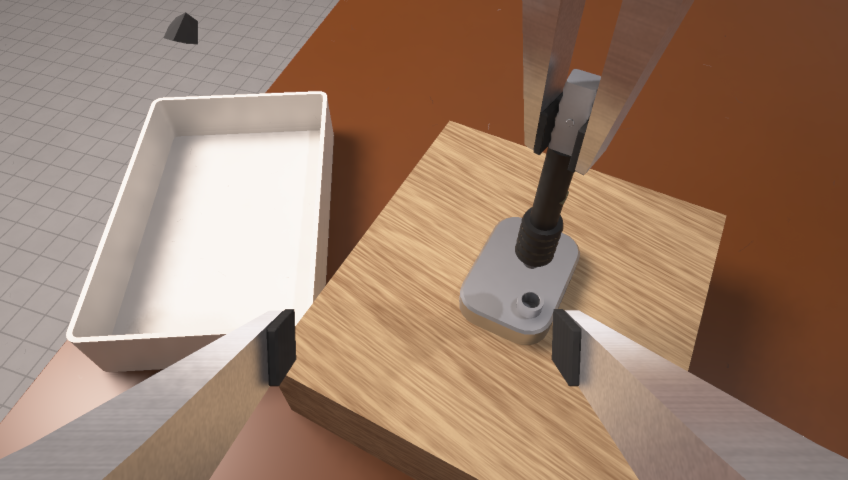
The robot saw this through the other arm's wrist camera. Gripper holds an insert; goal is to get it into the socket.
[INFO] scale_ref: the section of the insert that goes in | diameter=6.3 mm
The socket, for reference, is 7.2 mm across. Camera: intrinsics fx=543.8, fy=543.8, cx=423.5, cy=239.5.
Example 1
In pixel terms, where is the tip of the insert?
(531, 262)
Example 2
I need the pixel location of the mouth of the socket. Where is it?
(531, 299)
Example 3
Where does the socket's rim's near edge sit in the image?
(529, 307)
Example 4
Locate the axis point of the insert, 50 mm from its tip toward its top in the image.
(559, 164)
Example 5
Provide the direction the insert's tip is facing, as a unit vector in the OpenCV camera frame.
[-0.01, 0.61, 0.79]
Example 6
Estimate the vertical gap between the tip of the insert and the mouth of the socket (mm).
23.1 mm
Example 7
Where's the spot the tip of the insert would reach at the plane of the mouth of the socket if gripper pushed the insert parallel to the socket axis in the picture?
(522, 295)
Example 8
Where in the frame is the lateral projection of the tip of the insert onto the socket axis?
(540, 267)
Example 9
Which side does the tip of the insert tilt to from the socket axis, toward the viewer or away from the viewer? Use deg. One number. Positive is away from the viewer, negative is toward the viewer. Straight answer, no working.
-1
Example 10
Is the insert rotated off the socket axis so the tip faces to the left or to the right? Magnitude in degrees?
Left, 1°
